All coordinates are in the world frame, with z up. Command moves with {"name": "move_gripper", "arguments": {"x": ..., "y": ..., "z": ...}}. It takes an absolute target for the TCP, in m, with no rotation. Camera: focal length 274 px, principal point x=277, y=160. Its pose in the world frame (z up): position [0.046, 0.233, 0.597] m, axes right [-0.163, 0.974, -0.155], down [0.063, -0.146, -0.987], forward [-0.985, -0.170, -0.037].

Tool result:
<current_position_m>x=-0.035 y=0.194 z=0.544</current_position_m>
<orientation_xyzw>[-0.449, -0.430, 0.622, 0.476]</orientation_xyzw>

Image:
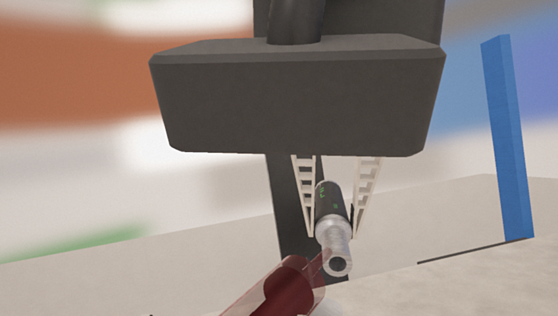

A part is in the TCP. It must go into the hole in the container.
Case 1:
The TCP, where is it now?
x=-0.035 y=0.194 z=0.544
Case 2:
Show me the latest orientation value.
[-0.449, -0.430, 0.622, 0.476]
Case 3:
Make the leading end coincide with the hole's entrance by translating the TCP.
{"name": "move_gripper", "arguments": {"x": -0.038, "y": 0.197, "z": 0.536}}
